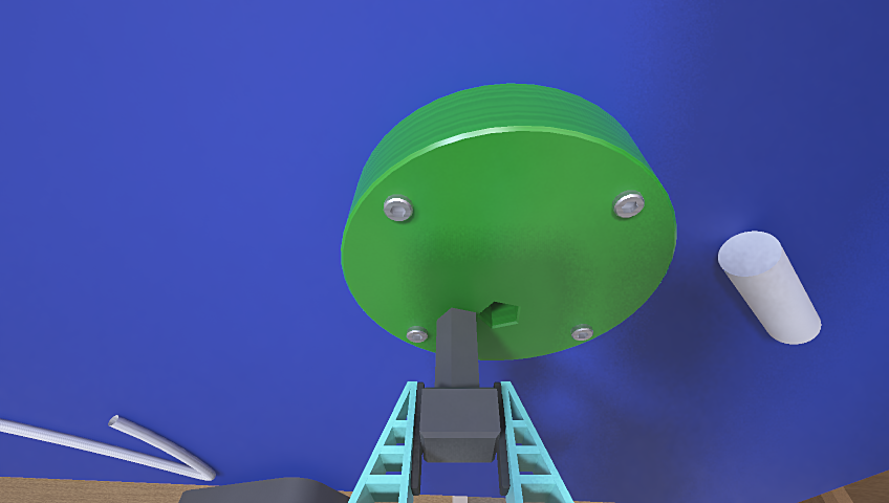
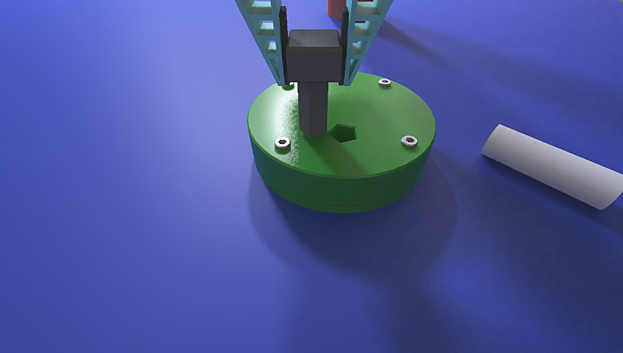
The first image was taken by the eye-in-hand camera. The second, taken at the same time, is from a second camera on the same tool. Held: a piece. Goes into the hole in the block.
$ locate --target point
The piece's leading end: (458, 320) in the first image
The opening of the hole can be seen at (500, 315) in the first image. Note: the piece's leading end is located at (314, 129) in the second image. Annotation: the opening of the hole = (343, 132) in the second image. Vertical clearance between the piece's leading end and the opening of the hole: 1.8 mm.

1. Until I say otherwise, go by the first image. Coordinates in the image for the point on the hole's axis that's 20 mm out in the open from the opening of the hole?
(506, 376)

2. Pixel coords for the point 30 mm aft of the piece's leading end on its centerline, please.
(459, 420)

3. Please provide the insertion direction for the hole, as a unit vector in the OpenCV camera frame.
[0.00, -0.70, 0.71]

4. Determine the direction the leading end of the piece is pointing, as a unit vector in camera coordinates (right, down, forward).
[0.00, -0.70, 0.71]

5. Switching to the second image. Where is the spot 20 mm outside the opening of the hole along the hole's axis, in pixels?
(347, 90)

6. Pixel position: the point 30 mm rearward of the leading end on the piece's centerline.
(314, 59)

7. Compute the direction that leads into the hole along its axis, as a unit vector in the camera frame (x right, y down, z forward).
[-0.01, 0.70, 0.71]

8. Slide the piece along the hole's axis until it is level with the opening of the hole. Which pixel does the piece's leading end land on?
(314, 132)

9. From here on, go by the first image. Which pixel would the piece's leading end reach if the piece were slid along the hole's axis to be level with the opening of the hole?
(458, 315)

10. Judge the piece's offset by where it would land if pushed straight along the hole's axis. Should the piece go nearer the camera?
No
